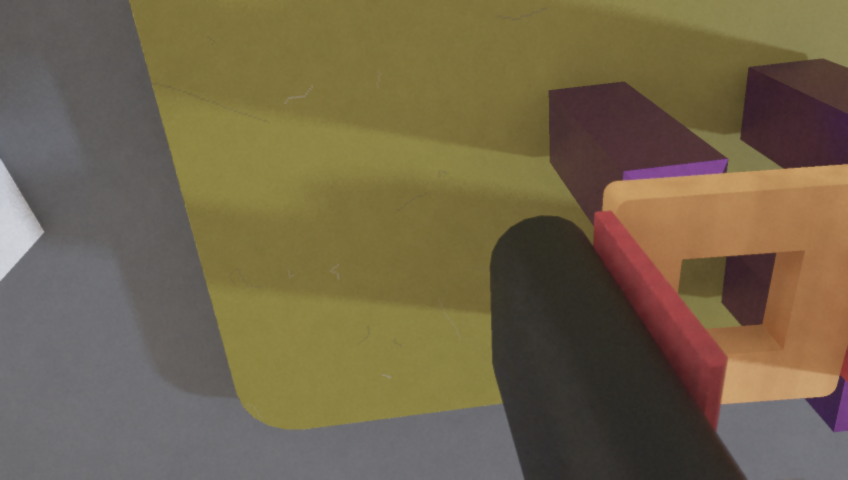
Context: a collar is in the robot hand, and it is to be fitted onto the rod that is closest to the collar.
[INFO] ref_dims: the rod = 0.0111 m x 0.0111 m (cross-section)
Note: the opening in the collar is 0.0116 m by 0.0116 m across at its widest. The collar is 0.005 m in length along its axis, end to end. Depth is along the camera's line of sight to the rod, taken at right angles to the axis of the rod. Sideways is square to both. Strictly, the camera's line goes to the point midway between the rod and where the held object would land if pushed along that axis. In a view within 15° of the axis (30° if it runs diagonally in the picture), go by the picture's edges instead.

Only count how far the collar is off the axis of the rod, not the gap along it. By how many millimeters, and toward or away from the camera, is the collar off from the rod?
6.1 mm away from the camera.

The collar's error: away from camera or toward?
Away from the camera.

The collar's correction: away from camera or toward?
Toward the camera.

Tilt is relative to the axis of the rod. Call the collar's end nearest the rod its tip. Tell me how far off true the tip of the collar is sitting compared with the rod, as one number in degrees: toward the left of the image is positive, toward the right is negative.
-3°

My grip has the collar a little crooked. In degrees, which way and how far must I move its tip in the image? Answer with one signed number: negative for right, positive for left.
3°

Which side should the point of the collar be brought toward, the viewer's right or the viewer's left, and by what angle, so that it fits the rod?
The viewer's left, 3°

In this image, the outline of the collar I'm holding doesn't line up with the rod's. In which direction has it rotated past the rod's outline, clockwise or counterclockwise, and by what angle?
Clockwise, 2°.
